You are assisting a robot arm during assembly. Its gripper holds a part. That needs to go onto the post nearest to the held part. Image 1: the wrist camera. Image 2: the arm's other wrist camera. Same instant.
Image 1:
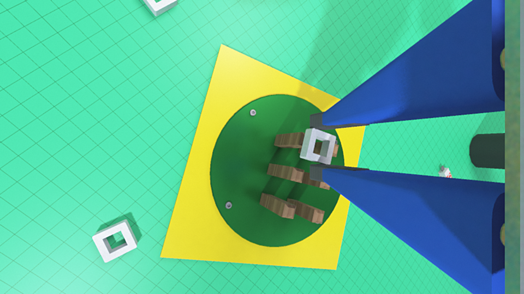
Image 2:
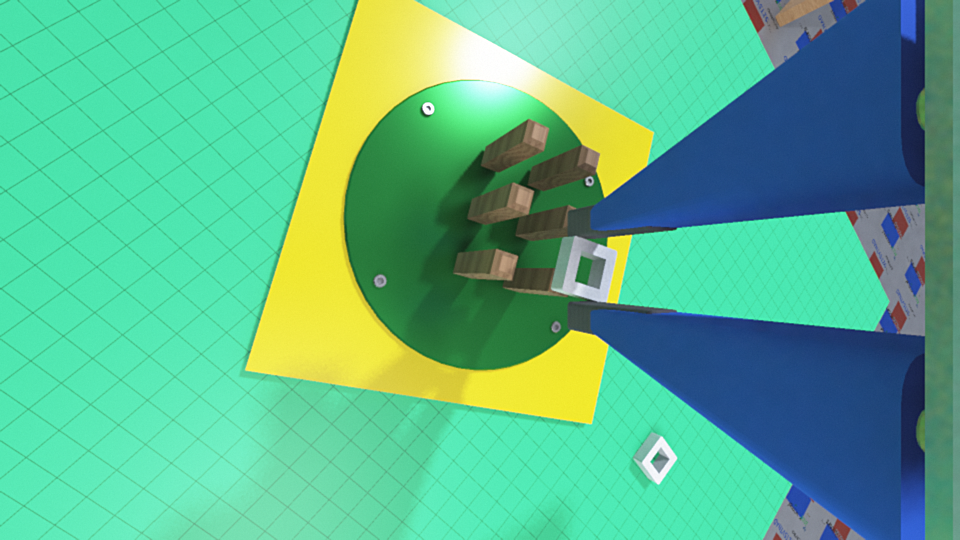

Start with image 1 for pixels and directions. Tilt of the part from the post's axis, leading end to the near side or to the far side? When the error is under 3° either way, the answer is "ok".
ok
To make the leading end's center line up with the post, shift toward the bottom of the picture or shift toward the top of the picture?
up
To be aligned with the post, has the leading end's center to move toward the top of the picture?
yes
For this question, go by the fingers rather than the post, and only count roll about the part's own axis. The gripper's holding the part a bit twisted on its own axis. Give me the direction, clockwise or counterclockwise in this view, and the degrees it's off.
Clockwise, 15.4°
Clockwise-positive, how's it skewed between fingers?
+15.4°
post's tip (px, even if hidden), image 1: (307, 140)
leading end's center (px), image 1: (314, 146)
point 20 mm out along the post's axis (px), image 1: (328, 139)
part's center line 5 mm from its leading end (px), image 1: (319, 146)
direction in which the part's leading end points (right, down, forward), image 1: [-0.41, 0.00, 0.91]
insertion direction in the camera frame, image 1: [-0.40, 0.00, 0.91]
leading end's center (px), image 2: (577, 270)
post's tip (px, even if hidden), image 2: (563, 282)
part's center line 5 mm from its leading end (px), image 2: (587, 270)
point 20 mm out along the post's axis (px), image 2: (602, 284)
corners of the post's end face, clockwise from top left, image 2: (559, 273), (570, 277), (567, 291), (556, 287)
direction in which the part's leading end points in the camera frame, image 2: [-0.40, 0.00, 0.91]
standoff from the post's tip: 8 mm
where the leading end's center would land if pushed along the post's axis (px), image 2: (564, 270)
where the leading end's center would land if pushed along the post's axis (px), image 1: (307, 146)
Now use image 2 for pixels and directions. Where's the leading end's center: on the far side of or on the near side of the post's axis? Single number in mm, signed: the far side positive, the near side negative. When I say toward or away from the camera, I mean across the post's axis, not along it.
0
